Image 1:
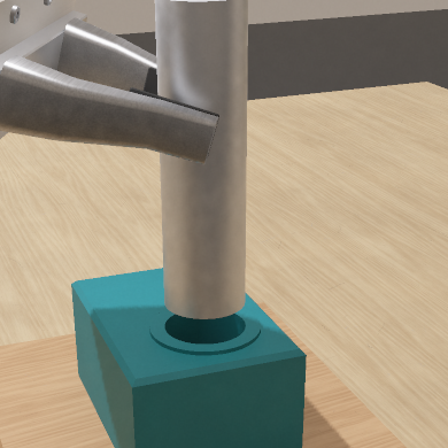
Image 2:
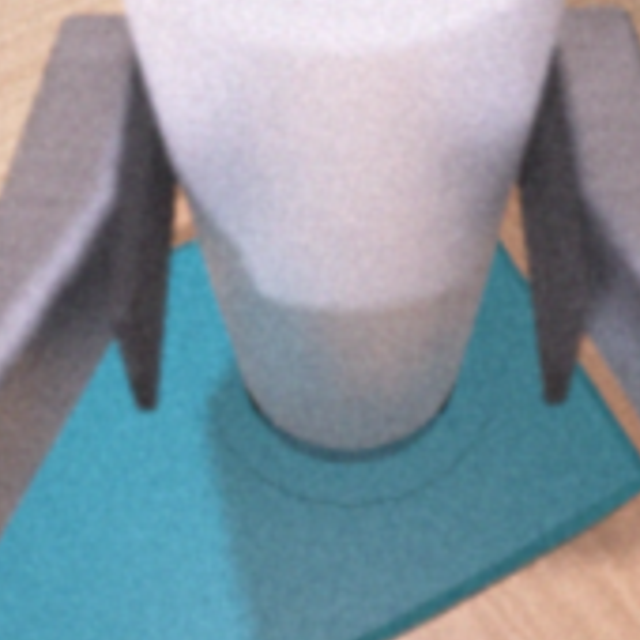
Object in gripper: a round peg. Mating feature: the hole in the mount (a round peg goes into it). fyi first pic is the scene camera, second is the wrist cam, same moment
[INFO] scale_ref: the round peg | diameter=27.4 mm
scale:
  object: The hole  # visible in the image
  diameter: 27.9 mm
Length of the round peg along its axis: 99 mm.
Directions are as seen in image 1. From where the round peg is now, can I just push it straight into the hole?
Yes. It's lined up and straight, so push it straight in.
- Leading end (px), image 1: [204, 301]
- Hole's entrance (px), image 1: [205, 325]
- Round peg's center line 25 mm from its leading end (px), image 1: [204, 232]
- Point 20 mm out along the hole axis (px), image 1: [204, 271]
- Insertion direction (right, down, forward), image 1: [0.01, 0.89, 0.46]
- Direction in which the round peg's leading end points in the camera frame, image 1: [0.01, 0.89, 0.46]
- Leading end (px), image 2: [349, 340]
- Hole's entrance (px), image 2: [349, 359]
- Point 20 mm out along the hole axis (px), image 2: [348, 315]
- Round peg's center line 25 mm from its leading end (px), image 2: [348, 276]
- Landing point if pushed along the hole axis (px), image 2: [350, 359]
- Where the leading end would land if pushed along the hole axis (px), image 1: [205, 325]
